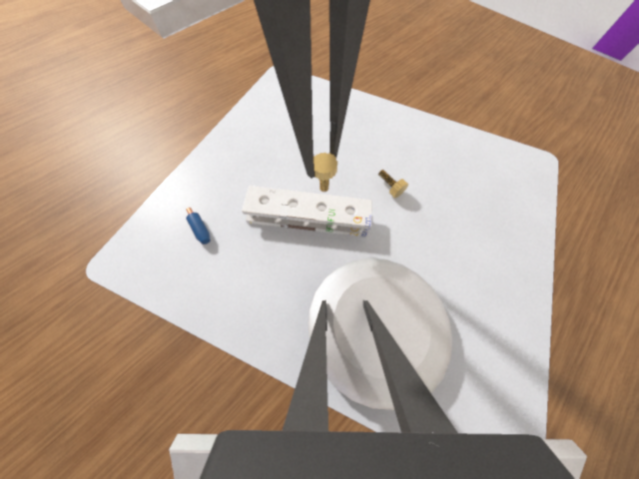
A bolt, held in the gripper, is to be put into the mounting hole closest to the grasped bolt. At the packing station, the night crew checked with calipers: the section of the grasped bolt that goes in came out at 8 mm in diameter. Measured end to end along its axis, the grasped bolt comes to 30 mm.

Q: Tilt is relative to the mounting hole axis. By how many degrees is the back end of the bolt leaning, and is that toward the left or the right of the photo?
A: 3.1°, toward the left.
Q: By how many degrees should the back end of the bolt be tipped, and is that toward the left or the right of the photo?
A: 3.1°, toward the right.
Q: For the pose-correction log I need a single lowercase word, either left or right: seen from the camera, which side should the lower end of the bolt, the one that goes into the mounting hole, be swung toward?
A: left
